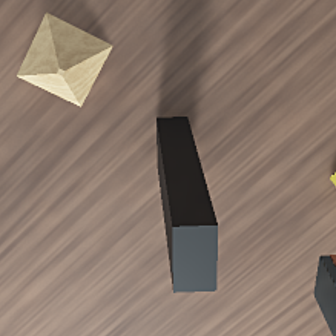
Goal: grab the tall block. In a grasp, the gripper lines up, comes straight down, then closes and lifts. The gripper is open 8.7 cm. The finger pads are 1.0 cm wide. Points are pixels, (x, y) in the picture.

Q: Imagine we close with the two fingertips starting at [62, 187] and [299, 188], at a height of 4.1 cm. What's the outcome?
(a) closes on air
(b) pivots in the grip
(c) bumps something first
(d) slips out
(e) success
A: e
